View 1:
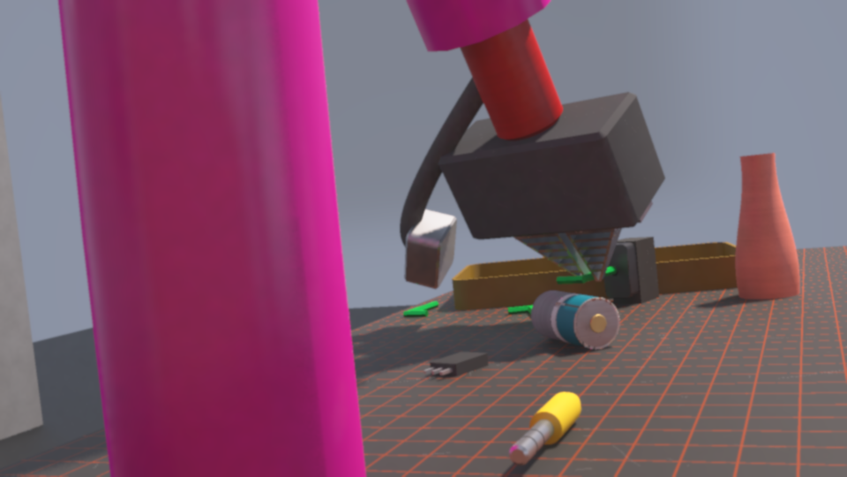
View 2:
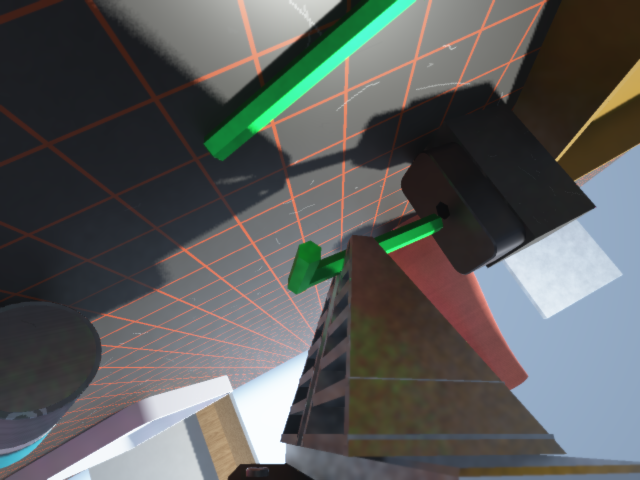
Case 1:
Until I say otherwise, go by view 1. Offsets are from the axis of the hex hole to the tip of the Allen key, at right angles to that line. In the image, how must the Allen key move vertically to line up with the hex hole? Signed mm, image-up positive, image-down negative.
-2 mm
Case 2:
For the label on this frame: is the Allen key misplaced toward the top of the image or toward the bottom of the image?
Top
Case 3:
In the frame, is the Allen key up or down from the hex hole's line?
It's up from the line in the frame.
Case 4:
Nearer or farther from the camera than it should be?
nearer
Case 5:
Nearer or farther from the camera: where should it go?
farther
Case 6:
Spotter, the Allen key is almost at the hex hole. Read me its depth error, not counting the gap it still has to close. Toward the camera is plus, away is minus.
+1 mm
